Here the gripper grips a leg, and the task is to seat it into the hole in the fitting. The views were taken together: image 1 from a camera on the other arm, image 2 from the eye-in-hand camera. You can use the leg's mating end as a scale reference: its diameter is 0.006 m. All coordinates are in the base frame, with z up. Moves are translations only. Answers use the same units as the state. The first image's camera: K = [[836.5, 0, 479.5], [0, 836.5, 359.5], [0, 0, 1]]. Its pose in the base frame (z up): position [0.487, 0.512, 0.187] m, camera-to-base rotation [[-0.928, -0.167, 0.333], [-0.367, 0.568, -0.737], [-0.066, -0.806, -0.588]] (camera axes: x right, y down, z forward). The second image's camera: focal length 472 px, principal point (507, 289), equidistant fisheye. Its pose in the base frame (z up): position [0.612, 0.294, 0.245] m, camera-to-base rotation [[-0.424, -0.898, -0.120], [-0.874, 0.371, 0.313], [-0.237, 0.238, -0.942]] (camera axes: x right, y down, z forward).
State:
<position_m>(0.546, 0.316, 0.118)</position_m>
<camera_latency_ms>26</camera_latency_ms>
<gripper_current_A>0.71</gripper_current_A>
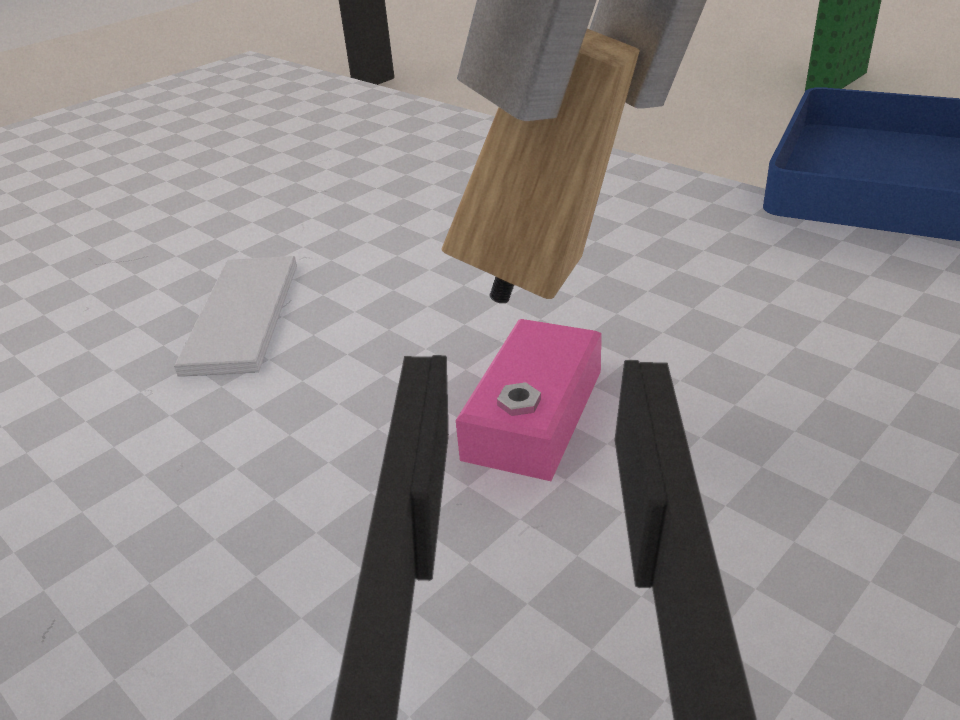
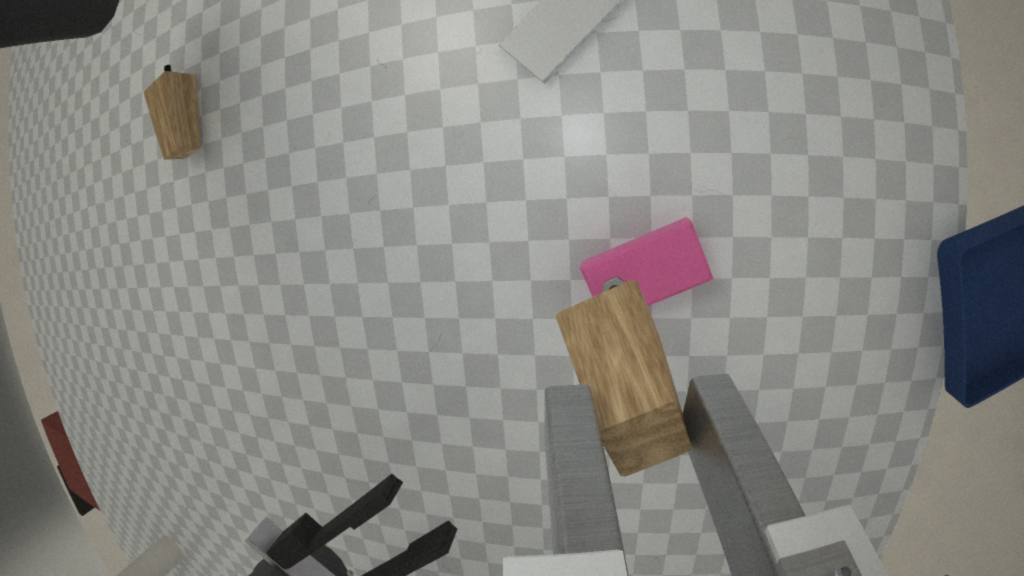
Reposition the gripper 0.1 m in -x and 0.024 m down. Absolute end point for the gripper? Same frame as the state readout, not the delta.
(0.446, 0.316, 0.094)

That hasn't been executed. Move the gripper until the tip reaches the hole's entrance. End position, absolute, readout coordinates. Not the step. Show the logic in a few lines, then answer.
Now at (0.546, 0.316, 0.118)
Move by (-0.003, -0.003, -0.037)
x: 0.546 - 0.003 = 0.543
y: 0.316 - 0.003 = 0.313
z: 0.118 - 0.037 = 0.081
Final answer: (0.543, 0.313, 0.081)

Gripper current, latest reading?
0.71 A
